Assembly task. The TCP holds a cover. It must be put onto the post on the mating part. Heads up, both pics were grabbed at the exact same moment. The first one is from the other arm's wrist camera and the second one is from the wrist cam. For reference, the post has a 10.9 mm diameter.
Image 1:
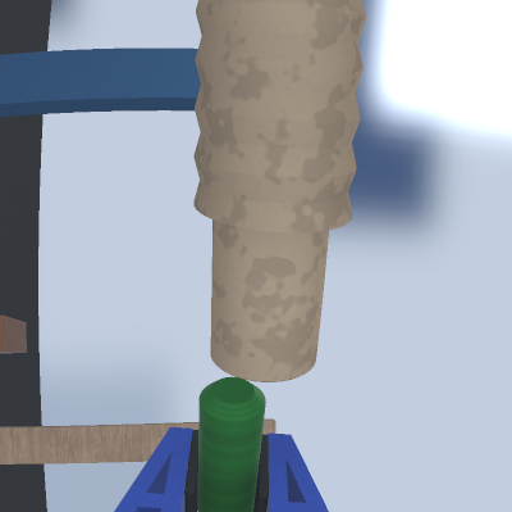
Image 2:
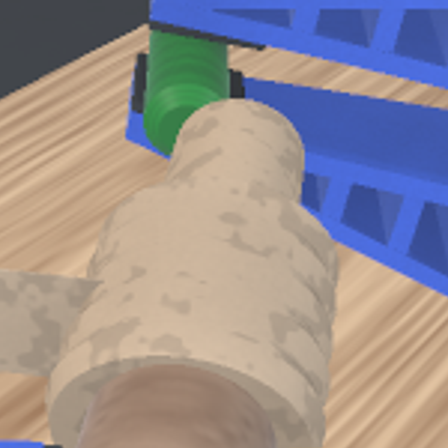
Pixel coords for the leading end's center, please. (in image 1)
[263, 356]
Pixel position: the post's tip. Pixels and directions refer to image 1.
[233, 389]
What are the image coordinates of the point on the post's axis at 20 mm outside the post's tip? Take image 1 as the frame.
[239, 278]
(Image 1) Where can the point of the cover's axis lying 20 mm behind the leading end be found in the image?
[271, 218]
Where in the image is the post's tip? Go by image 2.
[186, 130]
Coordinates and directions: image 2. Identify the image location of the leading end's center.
[239, 155]
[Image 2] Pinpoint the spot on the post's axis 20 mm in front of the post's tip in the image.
[184, 219]
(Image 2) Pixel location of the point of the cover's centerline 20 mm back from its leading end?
[219, 252]
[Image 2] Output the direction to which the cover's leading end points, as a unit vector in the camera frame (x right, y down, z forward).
[0.16, -0.58, 0.80]
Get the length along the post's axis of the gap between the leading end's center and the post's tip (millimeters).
10.8
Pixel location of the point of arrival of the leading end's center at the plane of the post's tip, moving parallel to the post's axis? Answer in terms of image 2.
[237, 110]
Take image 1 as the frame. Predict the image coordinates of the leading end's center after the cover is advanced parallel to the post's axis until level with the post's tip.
[257, 414]
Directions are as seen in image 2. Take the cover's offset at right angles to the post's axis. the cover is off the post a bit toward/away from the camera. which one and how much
toward, 2.7 mm
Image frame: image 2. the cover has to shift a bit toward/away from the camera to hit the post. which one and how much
away, 2.7 mm
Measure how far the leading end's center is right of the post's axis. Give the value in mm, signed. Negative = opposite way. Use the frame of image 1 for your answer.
4.1
